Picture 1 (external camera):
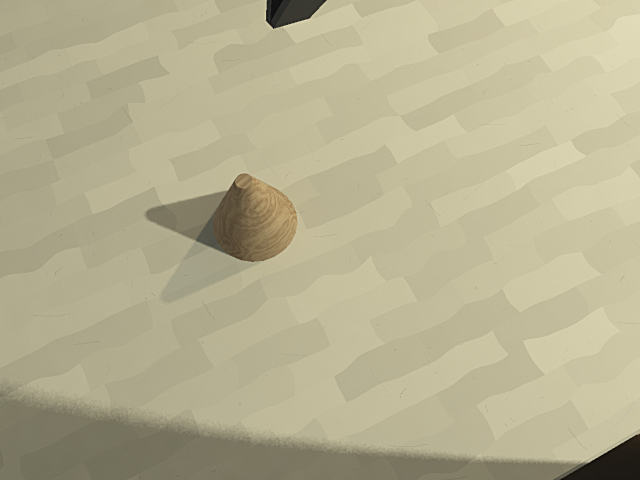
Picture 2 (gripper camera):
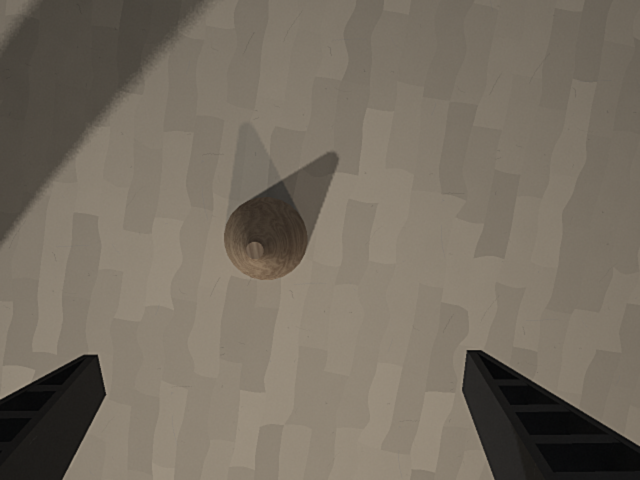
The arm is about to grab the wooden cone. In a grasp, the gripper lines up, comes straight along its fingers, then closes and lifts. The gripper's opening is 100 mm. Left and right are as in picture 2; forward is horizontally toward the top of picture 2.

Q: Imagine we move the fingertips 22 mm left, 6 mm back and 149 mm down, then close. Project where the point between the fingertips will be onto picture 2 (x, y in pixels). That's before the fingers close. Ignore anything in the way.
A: (263, 283)

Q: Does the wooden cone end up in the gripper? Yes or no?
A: No

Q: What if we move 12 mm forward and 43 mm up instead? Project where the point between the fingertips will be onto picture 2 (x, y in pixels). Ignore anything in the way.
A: (266, 399)
